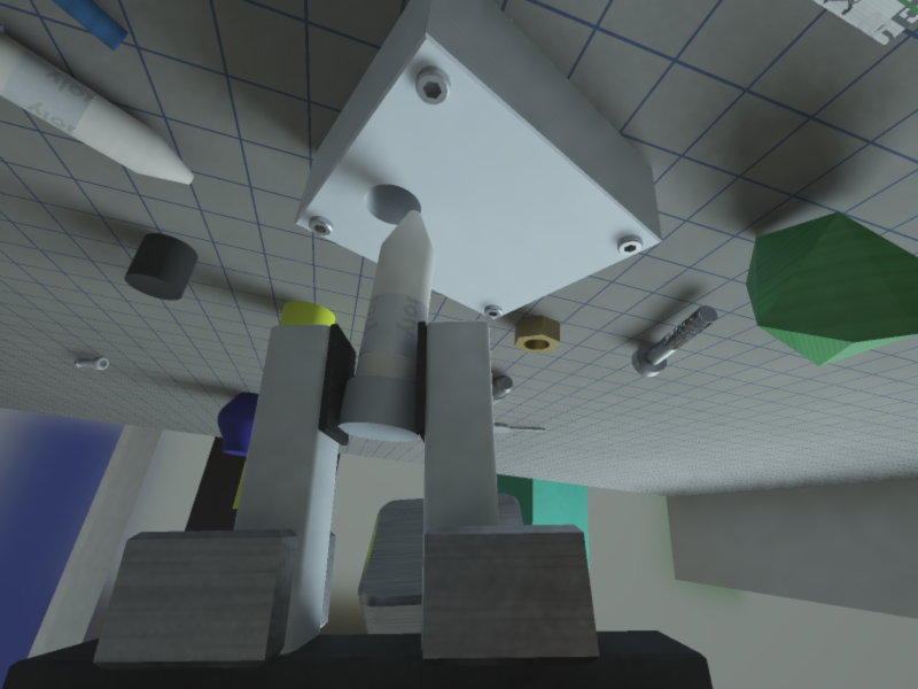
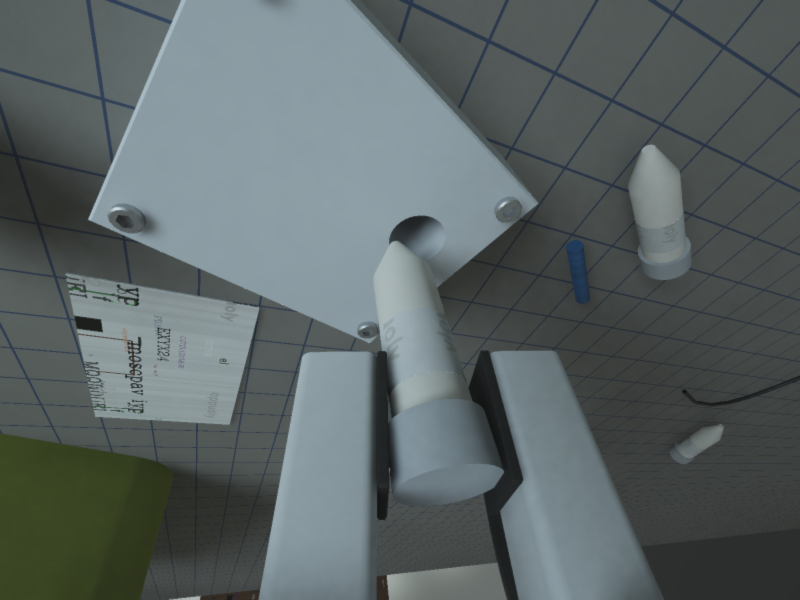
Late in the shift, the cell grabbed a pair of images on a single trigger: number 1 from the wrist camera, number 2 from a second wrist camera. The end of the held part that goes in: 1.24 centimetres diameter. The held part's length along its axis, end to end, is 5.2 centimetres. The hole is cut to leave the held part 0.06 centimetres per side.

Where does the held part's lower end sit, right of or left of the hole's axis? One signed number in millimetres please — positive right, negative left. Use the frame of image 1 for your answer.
5.3
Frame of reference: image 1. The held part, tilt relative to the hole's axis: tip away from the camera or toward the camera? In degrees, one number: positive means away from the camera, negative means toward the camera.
0
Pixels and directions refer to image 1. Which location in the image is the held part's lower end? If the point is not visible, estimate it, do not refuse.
(414, 214)
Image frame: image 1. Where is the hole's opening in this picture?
(393, 205)
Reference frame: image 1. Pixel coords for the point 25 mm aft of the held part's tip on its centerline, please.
(399, 307)
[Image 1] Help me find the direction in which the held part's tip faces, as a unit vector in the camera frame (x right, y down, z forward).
[0.09, -0.91, 0.41]
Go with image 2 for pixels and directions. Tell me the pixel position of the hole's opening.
(417, 240)
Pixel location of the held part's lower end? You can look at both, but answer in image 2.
(395, 246)
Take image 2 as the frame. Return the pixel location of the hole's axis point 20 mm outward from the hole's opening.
(435, 300)
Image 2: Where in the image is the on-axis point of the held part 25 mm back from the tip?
(414, 330)
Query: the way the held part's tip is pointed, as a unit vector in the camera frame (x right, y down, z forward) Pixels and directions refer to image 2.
[-0.14, -0.71, 0.69]
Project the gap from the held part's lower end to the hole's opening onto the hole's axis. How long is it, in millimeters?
2.3 mm
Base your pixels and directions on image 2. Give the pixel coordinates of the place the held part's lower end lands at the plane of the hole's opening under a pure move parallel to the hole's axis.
(394, 240)
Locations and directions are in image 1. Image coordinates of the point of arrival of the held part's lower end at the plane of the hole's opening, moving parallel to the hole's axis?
(415, 207)
